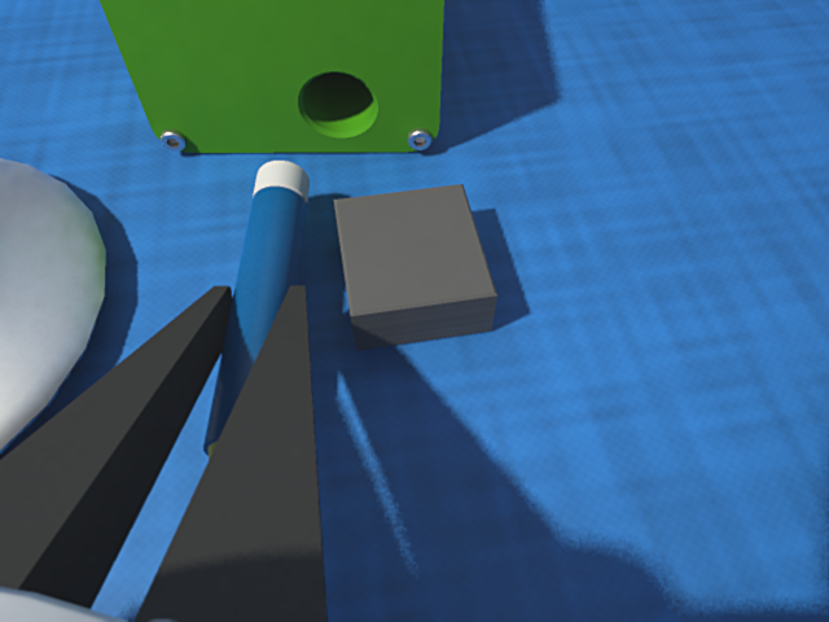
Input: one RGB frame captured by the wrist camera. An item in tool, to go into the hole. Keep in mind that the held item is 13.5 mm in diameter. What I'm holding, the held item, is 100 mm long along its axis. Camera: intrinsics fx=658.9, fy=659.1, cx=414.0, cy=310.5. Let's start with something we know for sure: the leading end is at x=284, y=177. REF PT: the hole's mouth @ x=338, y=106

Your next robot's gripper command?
Move the item 12 mm right and 7 mm to the near side. Then push it straight in.
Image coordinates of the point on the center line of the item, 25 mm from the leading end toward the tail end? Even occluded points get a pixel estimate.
x=271, y=251
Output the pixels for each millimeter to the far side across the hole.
3.0
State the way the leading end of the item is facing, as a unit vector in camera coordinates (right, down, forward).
[0.00, -0.82, 0.58]
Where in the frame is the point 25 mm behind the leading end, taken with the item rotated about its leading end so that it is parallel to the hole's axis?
x=272, y=251
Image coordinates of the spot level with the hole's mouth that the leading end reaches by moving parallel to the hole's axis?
x=293, y=118
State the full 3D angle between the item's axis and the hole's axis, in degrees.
0 degrees
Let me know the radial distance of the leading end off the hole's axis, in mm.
14 mm
